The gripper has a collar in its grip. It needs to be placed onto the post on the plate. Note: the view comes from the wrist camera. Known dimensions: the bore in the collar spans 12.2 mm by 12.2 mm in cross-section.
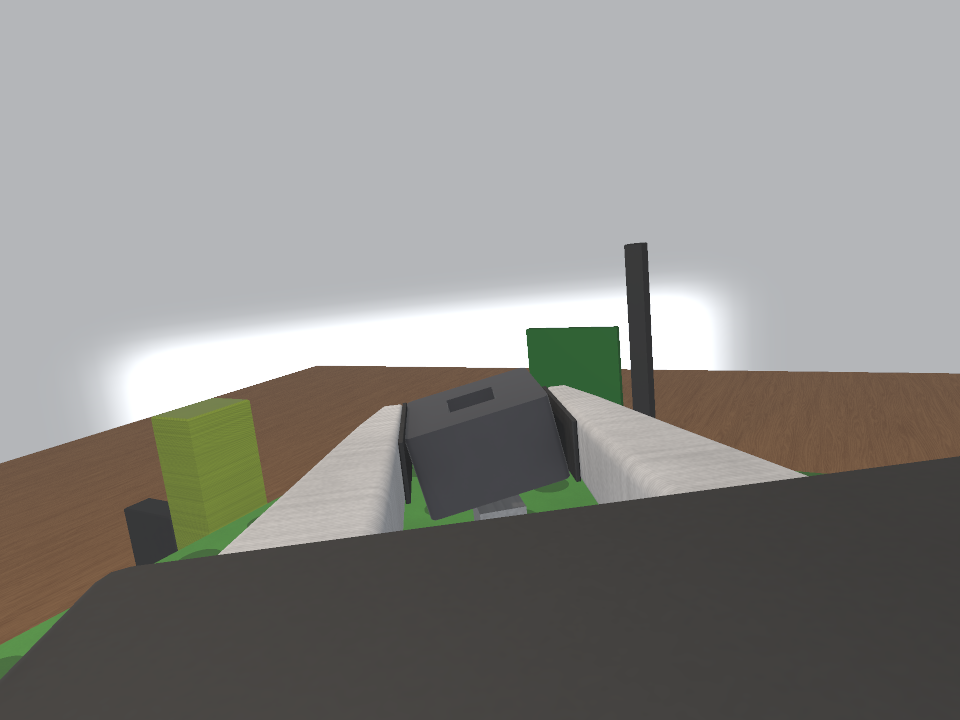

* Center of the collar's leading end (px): (493, 473)
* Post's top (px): (498, 501)
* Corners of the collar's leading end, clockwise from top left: (429, 470), (543, 434), (571, 478), (431, 522)
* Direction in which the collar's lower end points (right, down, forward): [0.28, 0.94, 0.20]
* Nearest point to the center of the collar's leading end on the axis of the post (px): (496, 479)
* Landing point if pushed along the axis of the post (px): (495, 494)
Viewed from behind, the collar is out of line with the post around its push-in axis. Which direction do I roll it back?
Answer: Counterclockwise
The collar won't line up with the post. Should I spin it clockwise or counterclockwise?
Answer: Spin it 5° counterclockwise.
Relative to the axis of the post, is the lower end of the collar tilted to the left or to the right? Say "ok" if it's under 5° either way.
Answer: Right
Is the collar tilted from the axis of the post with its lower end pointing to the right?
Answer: Yes
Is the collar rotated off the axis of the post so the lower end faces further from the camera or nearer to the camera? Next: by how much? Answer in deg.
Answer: 1° further
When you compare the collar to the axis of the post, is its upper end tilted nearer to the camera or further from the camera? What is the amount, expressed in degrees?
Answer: 1° nearer
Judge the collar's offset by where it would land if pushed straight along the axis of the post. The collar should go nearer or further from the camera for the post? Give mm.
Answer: Nearer, 4.2 mm.
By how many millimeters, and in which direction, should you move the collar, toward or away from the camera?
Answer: 4.2 mm toward the camera
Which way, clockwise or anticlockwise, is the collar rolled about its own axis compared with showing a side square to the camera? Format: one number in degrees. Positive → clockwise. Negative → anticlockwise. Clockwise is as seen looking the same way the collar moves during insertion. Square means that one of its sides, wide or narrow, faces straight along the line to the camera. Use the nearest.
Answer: 0
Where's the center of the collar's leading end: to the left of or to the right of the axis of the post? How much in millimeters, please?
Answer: 0.5 mm left
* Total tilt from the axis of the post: 11°
